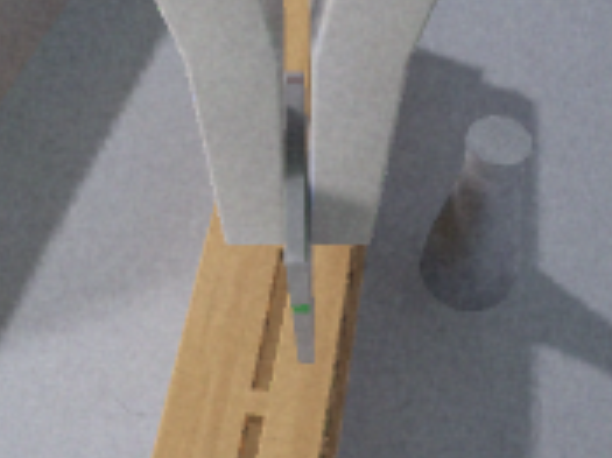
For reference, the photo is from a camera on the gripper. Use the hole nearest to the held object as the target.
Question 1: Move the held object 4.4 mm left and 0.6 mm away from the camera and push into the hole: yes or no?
No. Swing the held object's tail end 2.6° right and 10.0° away from the camera, pivoting on its leading end. Turn it 8.8° clockwise, as seen from its tail end. Then make that move, and guide it straight in.
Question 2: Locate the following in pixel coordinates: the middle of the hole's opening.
[275, 316]
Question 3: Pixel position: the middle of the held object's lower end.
[306, 280]
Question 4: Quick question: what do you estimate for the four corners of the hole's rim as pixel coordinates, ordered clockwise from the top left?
[280, 248], [296, 250], [269, 390], [252, 388]
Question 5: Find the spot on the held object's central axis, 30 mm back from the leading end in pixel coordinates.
[296, 170]
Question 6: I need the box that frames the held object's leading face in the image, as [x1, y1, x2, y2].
[297, 203, 314, 364]
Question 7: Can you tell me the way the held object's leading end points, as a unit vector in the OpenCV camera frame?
[0.07, 0.40, 0.91]
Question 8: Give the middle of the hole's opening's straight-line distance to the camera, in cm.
13.9 cm
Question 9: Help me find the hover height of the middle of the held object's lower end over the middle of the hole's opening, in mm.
10.2 mm
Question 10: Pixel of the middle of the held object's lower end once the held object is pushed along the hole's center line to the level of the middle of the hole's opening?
[305, 319]
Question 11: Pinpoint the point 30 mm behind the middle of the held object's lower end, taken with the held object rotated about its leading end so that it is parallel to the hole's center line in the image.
[307, 132]
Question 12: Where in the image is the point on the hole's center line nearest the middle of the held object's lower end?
[274, 277]
